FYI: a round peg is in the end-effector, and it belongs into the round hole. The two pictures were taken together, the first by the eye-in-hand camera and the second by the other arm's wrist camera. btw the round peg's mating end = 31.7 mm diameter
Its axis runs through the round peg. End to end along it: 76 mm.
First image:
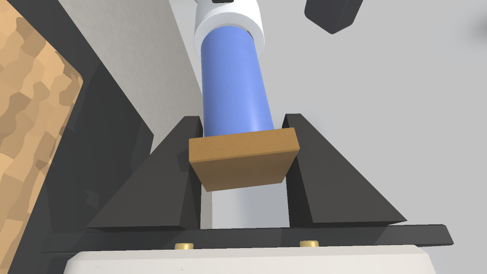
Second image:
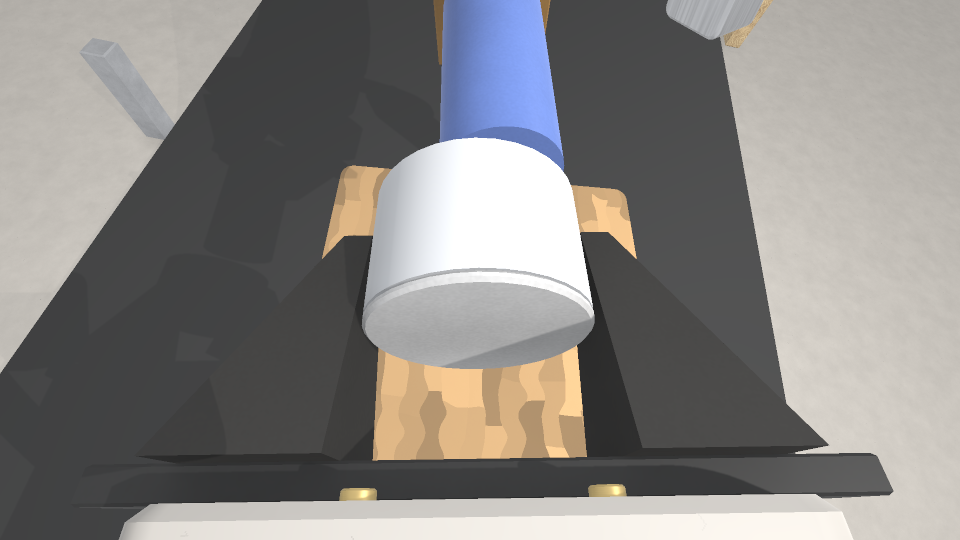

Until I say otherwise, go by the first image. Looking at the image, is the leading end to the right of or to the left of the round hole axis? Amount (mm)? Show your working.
Leading end at [228, 51], round hole at [229, 47]
Gap along the axis ≈ 12.7 mm
Pushed straight in, it lands at [227, 37]
Its miss has a component of 1.5 px to the left
Scale that way ≈ 1.59 px/mm
Offset = 1.5 / 1.59 = 0.9 mm
Answer: 0.9 mm left

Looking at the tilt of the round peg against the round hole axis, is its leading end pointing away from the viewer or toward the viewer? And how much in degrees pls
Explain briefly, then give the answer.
Leading end at [228, 51]
50 mm back along its center line: [237, 122]
If it were straight, that would be at [231, 122]
The difference has a component of 0.0 px away from the viewer
At about 1.18 px/mm, that's 0.0 / 1.18 = 0.0 mm
Its back end leans asin(0.0 / 50) = 0° that way
Answer: 0°

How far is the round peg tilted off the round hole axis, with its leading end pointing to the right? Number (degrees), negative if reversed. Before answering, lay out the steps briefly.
Leading end at [228, 51]
50 mm back along its center line: [237, 122]
If it were straight, that would be at [231, 122]
The difference has a component of 6.7 px to the right
At about 2.13 px/mm, that's 6.7 / 2.13 = 3.1 mm
Its back end leans asin(3.1 / 50) = 4° that way, so its leading end points to the left
Answer: -4

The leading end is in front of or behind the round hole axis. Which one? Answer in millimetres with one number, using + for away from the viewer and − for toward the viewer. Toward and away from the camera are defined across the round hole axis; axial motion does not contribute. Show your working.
The first image: leading end at [228, 51], round hole at [229, 47]
The second image: leading end at [501, 173], round hole at [475, 211]
Let g be the gap along the axis, d the offset away from the first image's camera, and s the offset to the right in the first image
s ≈ -1.0 mm
In the first image it looks 2.4 mm out along the axis: 0.61 g + 0.79 d = 2.4
In the second image it looks 9.4 mm out along the axis: 0.78 g - 0.01 d + 0.62 s = 9.4
Solving: g = 12.8 mm, d = -6.8 mm
Answer: -6.8
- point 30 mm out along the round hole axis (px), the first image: [231, 81]
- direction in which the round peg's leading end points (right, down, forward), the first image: [-0.12, -0.86, 0.49]
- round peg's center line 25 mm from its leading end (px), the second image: [496, 103]
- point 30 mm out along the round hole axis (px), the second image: [473, 124]
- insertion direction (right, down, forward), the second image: [0.01, 0.86, -0.51]
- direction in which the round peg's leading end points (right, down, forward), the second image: [0.02, 0.89, -0.45]
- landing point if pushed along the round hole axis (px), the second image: [503, 213]

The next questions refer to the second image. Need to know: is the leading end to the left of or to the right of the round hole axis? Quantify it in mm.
6.6 mm right

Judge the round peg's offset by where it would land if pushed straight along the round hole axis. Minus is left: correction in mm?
-6.6 mm
